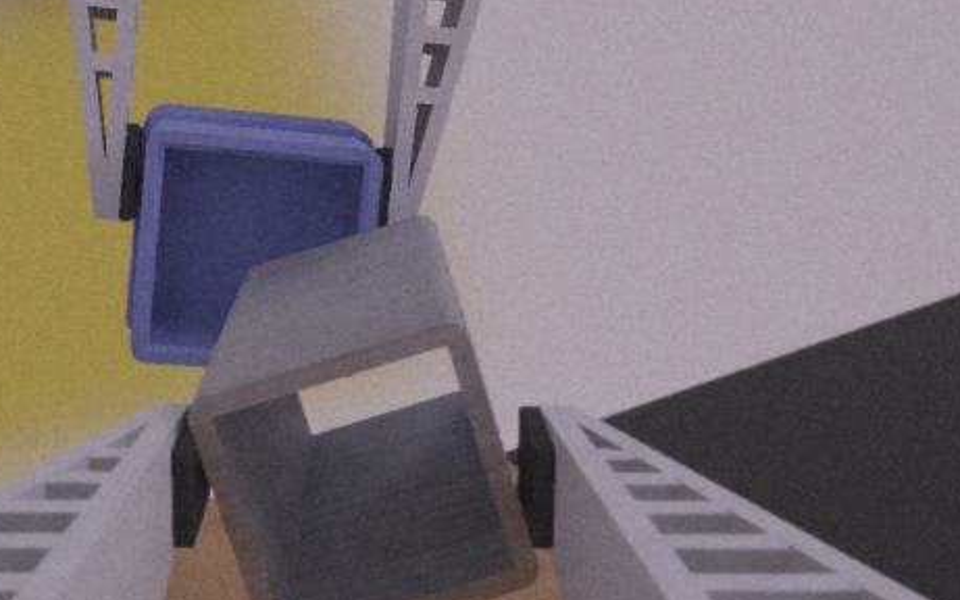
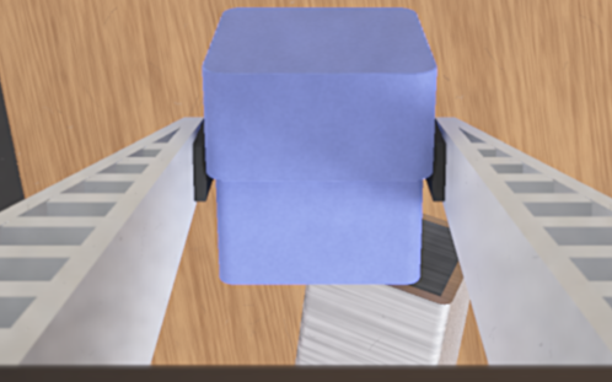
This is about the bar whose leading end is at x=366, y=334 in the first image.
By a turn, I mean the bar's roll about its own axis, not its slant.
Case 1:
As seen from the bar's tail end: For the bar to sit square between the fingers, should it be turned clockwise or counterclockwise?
clockwise
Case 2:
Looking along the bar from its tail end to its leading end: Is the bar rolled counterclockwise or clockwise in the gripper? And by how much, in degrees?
17.7° counterclockwise
